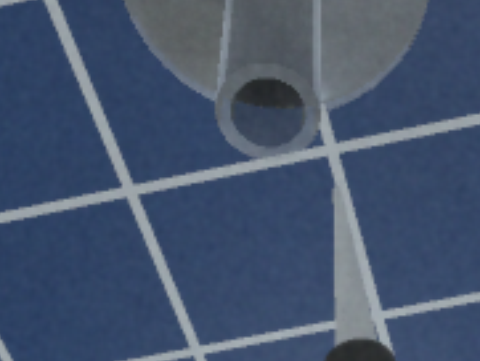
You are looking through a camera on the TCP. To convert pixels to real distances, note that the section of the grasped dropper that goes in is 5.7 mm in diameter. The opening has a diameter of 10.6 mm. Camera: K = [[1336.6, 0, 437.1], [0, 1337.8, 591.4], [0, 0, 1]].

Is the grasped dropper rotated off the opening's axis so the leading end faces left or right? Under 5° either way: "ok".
ok
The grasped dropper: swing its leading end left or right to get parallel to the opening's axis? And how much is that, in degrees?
3° right
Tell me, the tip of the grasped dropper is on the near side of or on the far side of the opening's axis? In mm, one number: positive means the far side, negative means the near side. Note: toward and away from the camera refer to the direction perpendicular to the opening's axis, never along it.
6.5
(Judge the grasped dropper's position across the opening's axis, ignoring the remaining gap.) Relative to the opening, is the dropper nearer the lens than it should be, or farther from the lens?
Farther
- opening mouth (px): (268, 113)
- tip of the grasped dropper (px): (337, 189)
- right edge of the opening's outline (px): (305, 115)
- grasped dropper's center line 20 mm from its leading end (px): (347, 273)
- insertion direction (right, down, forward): [-0.06, -0.75, 0.66]
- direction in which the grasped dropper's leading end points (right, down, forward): [-0.12, -0.75, 0.65]
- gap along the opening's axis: 8.1 mm
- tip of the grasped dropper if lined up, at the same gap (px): (266, 144)
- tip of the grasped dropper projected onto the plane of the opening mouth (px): (336, 158)
